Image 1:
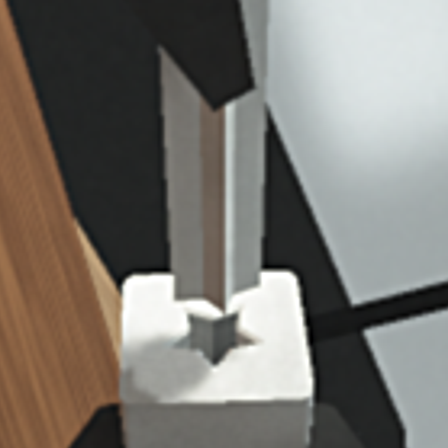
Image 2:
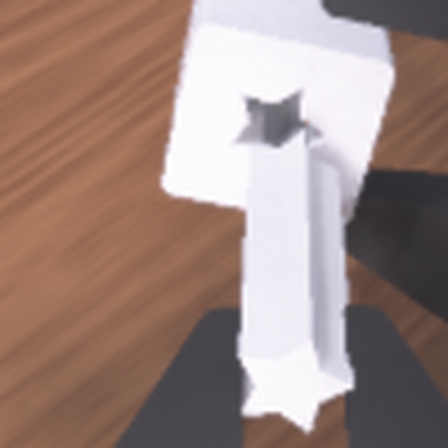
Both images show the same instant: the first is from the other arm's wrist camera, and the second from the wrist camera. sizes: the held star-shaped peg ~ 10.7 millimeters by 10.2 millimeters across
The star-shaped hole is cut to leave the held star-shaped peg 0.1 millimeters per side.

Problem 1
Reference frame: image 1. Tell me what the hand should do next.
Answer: Twist the held star-shaped peg 13° clockwise, as seen from its rear end. Shift the held star-shaped peg 2 mm to the far side. Then guide it straight in.
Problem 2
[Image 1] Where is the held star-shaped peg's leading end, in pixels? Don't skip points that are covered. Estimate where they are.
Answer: x=213, y=285
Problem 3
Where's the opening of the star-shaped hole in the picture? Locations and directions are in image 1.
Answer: x=213, y=332
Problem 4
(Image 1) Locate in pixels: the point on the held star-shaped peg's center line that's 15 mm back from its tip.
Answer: x=211, y=180
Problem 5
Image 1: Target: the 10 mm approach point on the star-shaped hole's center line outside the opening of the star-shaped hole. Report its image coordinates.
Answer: x=212, y=272
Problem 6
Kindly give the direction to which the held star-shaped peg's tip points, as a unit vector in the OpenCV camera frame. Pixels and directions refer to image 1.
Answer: [0.01, 0.74, 0.67]
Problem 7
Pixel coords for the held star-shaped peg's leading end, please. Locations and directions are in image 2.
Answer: x=289, y=170
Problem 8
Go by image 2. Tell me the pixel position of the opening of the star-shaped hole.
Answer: x=276, y=129
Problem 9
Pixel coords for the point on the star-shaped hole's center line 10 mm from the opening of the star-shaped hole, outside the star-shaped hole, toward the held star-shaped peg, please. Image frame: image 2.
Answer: x=275, y=170
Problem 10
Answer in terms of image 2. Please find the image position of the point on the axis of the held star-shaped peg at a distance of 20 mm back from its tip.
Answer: x=290, y=266
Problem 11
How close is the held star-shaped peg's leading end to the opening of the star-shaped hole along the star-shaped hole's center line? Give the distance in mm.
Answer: 9 mm
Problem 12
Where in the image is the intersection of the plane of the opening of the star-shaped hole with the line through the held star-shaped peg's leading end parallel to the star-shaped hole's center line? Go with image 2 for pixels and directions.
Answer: x=289, y=132
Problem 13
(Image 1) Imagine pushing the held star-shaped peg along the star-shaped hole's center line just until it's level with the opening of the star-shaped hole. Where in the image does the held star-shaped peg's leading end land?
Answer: x=214, y=341
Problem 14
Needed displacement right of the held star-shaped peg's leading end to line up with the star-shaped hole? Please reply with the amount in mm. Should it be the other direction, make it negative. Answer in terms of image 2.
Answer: -2
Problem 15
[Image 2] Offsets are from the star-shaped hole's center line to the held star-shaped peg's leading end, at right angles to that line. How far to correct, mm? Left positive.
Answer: 2 mm
